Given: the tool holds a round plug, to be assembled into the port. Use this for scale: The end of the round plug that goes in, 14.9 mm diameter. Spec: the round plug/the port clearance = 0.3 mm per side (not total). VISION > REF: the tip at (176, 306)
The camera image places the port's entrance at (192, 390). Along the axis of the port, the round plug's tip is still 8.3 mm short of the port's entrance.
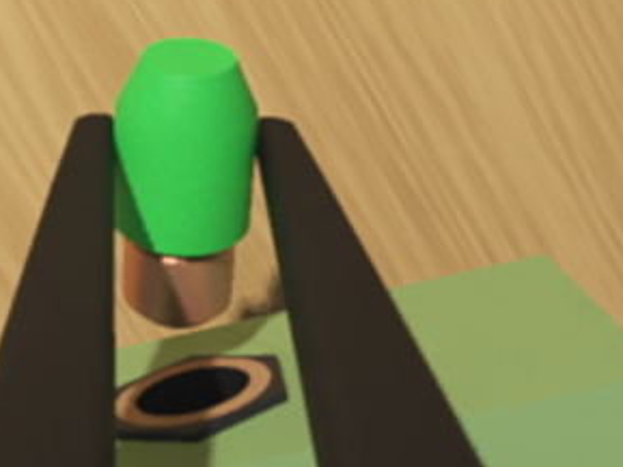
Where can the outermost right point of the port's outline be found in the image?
(250, 376)
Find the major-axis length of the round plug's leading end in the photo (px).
76 px
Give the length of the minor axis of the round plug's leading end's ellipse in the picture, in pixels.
44 px
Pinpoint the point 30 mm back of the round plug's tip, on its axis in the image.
(186, 109)
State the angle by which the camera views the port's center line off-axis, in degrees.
69.1 degrees
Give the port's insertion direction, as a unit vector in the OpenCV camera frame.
[0.24, 0.97, 0.11]
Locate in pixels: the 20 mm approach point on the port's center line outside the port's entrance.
(156, 244)
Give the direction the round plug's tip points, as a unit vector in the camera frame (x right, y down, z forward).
[-0.02, 0.92, 0.40]
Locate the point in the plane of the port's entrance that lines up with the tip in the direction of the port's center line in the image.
(190, 364)
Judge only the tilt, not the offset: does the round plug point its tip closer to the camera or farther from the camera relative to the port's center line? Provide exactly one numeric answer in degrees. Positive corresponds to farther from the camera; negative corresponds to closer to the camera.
18.2
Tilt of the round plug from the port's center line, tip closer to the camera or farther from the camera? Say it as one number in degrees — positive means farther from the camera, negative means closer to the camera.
18.2
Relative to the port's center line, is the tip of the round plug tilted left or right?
Left
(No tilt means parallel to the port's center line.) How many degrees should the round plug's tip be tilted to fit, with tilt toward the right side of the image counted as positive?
13.9°
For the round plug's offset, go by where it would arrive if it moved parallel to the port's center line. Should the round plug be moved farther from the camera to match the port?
No
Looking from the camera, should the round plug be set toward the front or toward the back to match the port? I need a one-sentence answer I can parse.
It should be set toward the front.
